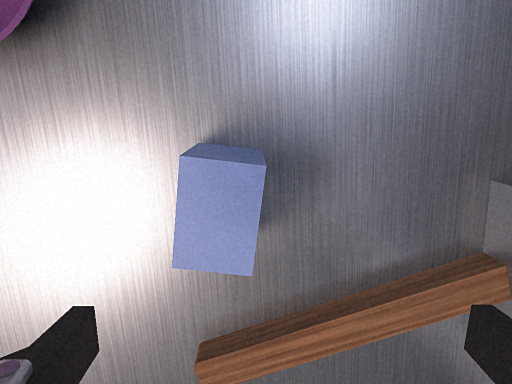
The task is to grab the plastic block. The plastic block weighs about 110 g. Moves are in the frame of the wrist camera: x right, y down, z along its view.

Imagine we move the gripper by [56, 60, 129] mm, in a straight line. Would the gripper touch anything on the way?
Yes

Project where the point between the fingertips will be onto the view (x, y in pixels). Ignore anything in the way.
[352, 340]

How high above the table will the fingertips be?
12 mm
